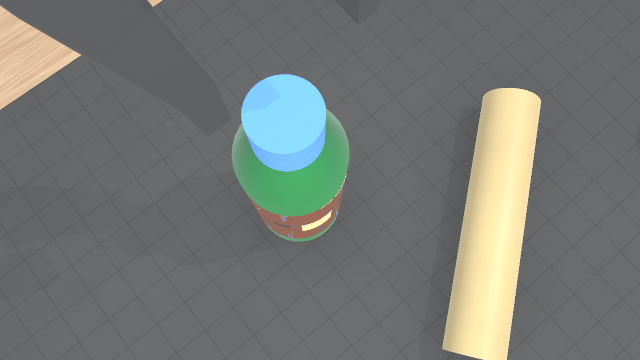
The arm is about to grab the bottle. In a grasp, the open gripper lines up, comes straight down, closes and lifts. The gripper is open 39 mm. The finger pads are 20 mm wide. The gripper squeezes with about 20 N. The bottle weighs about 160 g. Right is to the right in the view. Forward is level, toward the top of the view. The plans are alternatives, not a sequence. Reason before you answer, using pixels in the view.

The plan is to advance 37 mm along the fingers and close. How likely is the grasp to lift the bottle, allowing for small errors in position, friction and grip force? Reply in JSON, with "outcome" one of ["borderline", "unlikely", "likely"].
Open fingertips: (233, 138) and (329, 65)
Their height above the table: 151 mm
Way in: clear.
Between the pads: nothing. They close 6 mm short of it.
Answer: {"outcome": "unlikely"}

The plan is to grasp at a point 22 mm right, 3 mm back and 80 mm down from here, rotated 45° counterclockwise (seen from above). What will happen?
Open fingertips: (340, 198) and (349, 105)
Their height above the table: 108 mm
Way in: clear.
The fingers overlap it by 37 mm from their tips.
They meet a corner or a slope.
That's too steep for friction to hold.
Answer: It slips out of the fingers as they lift.

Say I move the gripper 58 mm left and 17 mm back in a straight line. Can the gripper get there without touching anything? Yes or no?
Path of the gripper's tip: (272, 42) to (28, 106)
Height above the table: 188 mm to 188 mm
Nothing is in the way.
Answer: Yes

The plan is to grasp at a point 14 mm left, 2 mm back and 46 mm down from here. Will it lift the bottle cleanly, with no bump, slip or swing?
Open fingertips: (195, 151) and (289, 82)
Their height above the table: 142 mm
Way in: a finger hits the bottle at (315, 87).
Answer: No.

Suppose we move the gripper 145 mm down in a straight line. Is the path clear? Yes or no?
Path of the gripper's tip: (272, 42) to (296, 182)
Height above the table: 188 mm to 43 mm
After 76 mm, a finger hits the bottle at (253, 175).
Answer: No

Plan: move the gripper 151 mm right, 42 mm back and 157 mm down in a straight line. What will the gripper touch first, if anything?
Path of the gripper's tip: (272, 42) to (582, 265)
Height above the table: 188 mm to 30 mm
Nothing is in the way.
Answer: Nothing
